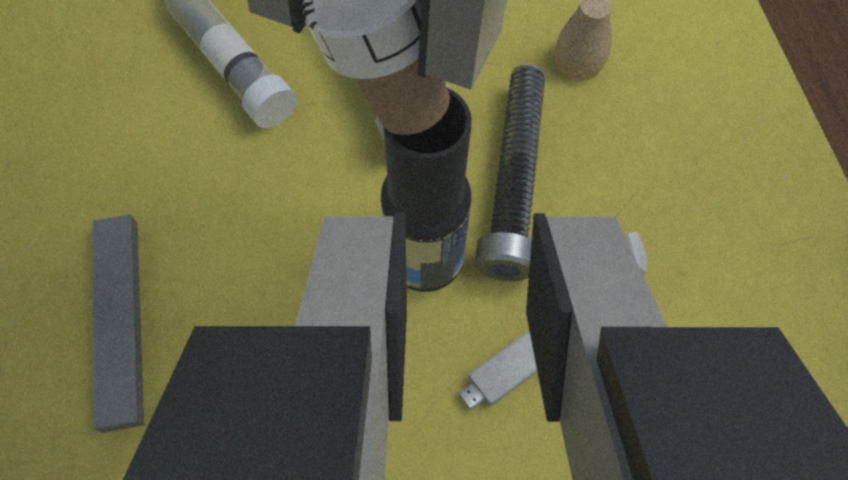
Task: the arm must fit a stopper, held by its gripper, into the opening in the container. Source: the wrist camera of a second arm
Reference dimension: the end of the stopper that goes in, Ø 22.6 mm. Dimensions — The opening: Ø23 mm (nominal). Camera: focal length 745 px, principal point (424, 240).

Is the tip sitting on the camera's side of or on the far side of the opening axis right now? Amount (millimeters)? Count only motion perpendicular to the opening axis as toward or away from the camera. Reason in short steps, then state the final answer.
Tip at (413, 105), opening at (427, 119)
Gap along the axis ≈ 4.7 mm
Pushed straight in, it lands at (413, 114)
Its miss has a component of 4.6 px away from the camera
Scale that way ≈ 2.9 px/mm
Offset = 4.6 / 2.9 = 1.6 mm
So: far side, 1.6 mm
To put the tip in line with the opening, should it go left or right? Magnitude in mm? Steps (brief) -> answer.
Tip at (413, 105), opening at (427, 119)
Gap along the axis ≈ 4.7 mm
Pushed straight in, it lands at (413, 114)
Its miss has a component of 13.6 px left
Scale that way ≈ 3.44 px/mm
Offset = 13.6 / 3.44 = 4.0 mm
So: right, 4.0 mm
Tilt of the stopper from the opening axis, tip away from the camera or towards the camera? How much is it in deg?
towards, 9°
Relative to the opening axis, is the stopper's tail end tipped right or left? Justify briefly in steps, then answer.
Tip at (413, 105)
30 mm back along its center line: (379, 26)
If it were straight, that would be at (412, 36)
The difference has a component of 33.8 px left
At about 3.98 px/mm, that's 33.8 / 3.98 = 8.5 mm
Its tail end leans asin(8.5 / 30) = 16° that way, so its tip points right
So: left
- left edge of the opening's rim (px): (387, 119)
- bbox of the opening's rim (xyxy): [387, 86, 466, 153]
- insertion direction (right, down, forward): [0.00, 0.41, 0.91]
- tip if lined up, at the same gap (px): (427, 110)
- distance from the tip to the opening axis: 4.3 mm
